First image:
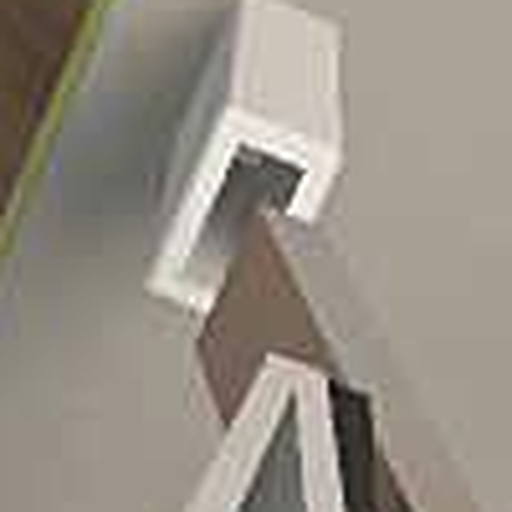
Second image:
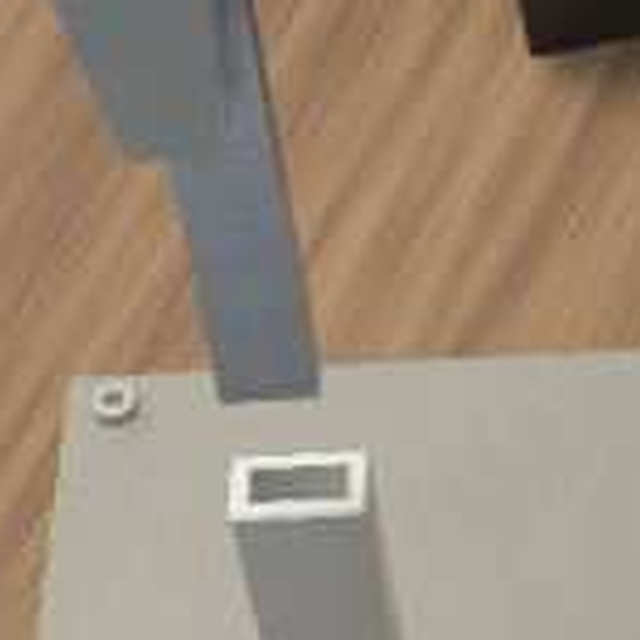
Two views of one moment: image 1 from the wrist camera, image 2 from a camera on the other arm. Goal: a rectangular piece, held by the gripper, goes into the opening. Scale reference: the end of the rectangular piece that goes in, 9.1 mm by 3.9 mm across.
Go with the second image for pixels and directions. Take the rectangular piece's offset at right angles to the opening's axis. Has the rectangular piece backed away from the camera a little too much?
Yes
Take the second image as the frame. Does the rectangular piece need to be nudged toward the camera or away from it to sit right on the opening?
Toward it
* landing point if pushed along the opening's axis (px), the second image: (291, 476)
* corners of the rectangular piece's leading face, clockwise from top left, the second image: (230, 387), (317, 381), (315, 398), (227, 405)
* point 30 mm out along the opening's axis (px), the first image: (221, 420)
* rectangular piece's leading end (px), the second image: (272, 393)
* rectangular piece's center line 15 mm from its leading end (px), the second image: (244, 252)
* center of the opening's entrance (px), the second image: (298, 483)
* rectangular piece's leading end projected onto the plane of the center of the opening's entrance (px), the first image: (260, 218)
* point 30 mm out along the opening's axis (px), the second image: (248, 251)
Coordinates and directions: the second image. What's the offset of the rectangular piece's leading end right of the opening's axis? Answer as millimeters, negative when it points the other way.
-0.6
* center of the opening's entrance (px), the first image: (241, 224)
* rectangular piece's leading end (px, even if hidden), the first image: (255, 282)
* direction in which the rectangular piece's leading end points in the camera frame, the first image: [-0.20, -0.35, 0.92]
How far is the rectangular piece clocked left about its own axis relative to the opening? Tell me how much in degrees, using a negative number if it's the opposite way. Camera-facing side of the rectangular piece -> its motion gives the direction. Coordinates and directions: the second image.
0.0
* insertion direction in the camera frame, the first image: [0.00, -0.30, 0.95]
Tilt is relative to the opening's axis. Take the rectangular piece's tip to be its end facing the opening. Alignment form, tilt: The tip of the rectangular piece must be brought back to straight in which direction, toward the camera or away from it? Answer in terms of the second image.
The tip must be brought back 12.0° away from the camera.
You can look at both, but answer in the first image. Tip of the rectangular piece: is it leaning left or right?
Left.
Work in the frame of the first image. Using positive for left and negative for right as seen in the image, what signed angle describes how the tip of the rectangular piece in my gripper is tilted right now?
11.9°
